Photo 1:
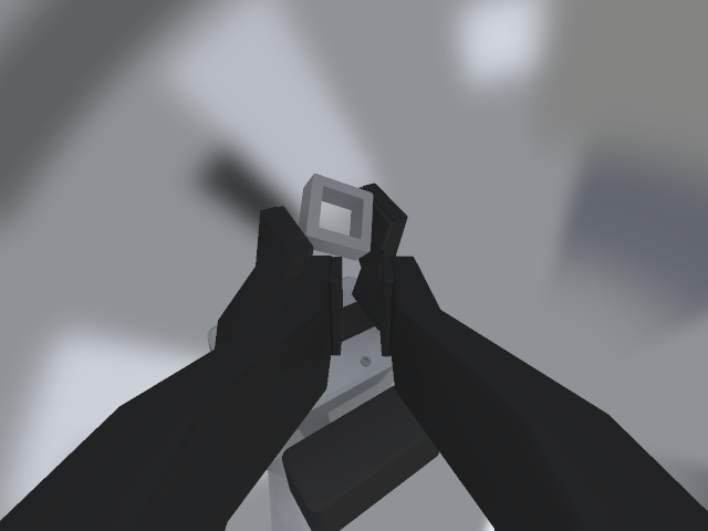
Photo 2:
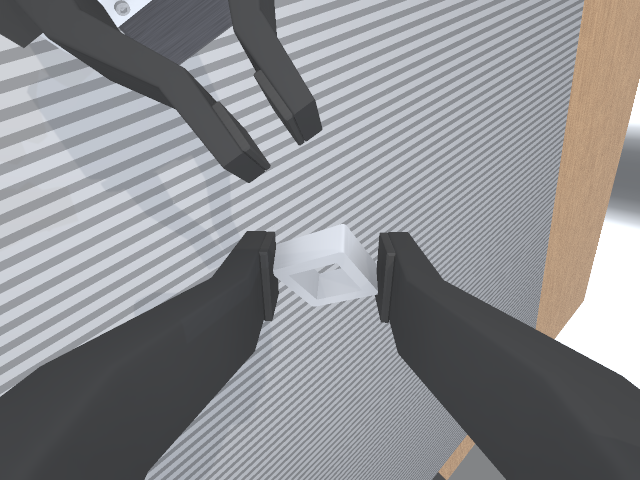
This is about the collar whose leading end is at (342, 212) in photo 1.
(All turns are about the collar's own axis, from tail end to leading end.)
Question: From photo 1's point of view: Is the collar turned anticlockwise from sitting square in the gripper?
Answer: no

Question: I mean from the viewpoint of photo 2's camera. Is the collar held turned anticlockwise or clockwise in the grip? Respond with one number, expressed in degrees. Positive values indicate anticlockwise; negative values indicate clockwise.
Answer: 30

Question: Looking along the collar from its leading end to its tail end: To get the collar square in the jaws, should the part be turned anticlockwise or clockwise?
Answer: anticlockwise

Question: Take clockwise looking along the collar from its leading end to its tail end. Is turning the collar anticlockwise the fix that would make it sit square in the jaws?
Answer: yes
